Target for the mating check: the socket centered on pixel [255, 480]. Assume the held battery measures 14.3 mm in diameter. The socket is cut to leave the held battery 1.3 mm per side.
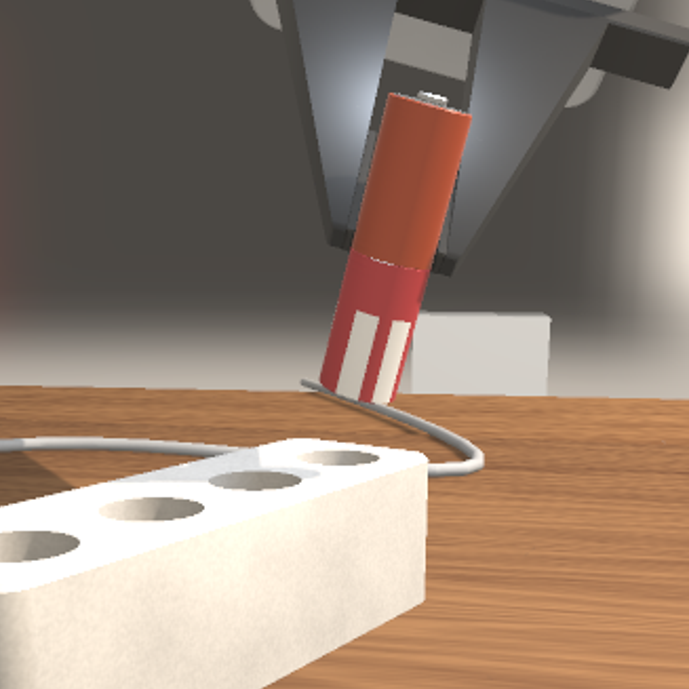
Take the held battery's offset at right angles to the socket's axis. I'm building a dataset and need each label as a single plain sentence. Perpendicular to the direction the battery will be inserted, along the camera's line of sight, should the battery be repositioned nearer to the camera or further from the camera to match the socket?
It should be repositioned nearer to the camera.

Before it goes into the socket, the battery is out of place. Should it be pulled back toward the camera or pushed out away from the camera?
Pulled back

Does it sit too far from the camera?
Yes.

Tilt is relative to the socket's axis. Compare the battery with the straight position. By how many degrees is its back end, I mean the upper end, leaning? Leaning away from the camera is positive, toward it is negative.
-9°

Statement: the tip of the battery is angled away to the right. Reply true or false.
false

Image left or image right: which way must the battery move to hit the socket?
Image left

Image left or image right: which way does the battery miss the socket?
Image right

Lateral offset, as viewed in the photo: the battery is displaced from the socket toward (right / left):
Right
